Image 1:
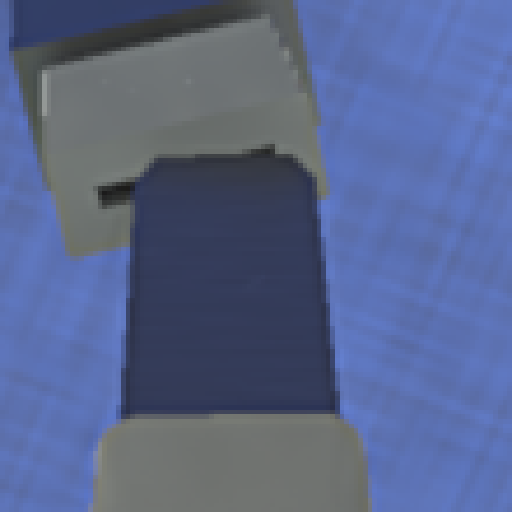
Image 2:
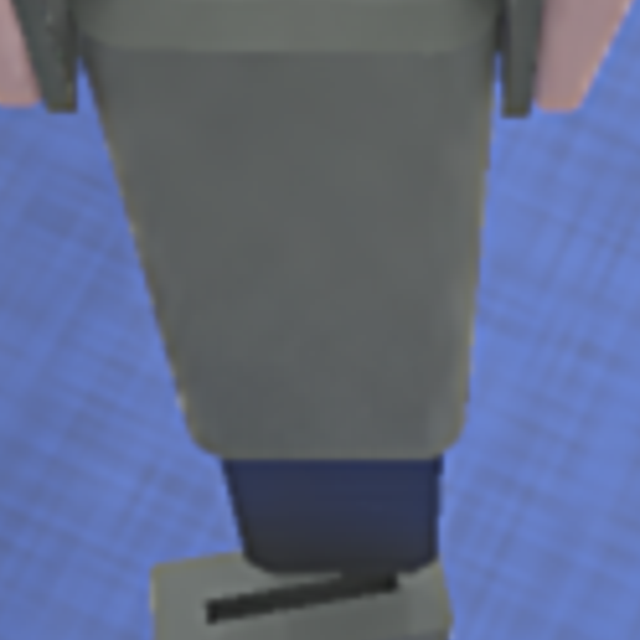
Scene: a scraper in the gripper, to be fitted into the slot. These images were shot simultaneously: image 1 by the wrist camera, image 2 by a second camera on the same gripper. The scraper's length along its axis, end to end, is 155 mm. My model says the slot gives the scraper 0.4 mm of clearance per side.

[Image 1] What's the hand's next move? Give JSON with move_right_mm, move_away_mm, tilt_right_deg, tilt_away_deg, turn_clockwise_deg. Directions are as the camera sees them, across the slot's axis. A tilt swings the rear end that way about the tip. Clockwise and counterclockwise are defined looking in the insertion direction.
{"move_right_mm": -4.6, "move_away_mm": 1.5, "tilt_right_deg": 6, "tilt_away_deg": -7, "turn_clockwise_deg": -11}
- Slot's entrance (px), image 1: [187, 177]
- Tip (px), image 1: [224, 157]
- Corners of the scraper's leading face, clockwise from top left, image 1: [157, 155], [291, 152], [291, 160], [157, 162]
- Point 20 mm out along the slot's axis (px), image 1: [198, 227]
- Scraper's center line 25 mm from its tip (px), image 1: [226, 254]
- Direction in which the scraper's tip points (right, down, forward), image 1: [0.01, -0.37, 0.93]
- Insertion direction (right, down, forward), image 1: [-0.06, -0.23, 0.97]
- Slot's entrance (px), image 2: [302, 595]
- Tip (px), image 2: [343, 570]
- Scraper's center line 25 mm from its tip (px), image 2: [338, 516]
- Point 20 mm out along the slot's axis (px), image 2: [310, 527]
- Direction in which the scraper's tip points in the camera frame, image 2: [-0.08, 0.32, 0.94]
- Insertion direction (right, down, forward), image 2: [-0.14, 0.45, 0.88]
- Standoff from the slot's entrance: 1 mm
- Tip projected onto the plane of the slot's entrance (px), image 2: [342, 574]
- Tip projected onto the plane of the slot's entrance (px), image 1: [223, 154]
